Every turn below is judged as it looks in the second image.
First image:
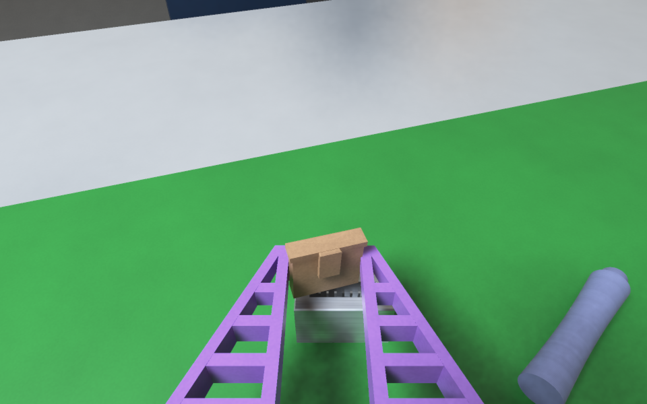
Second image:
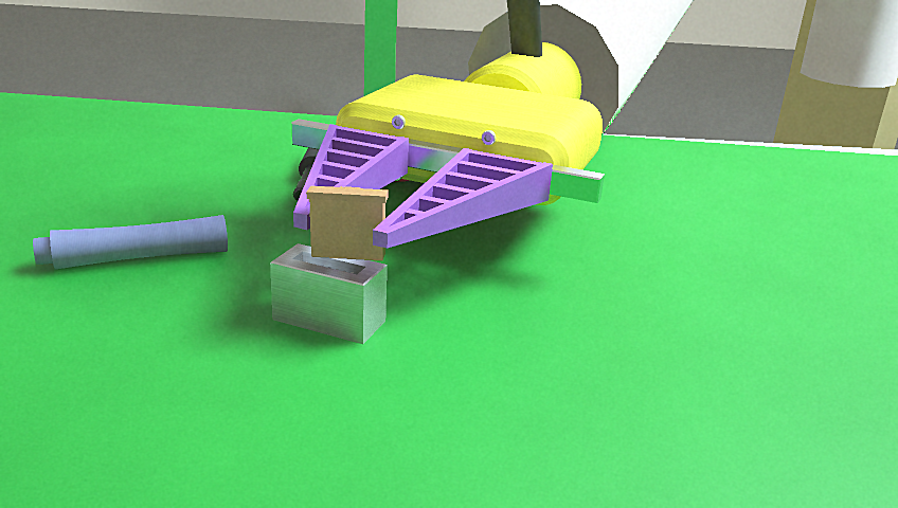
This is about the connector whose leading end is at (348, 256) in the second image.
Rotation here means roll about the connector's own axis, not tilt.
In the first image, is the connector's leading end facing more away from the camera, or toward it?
away
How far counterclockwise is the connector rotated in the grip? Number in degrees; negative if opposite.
18
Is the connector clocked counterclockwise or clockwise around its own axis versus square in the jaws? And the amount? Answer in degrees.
18 degrees counterclockwise
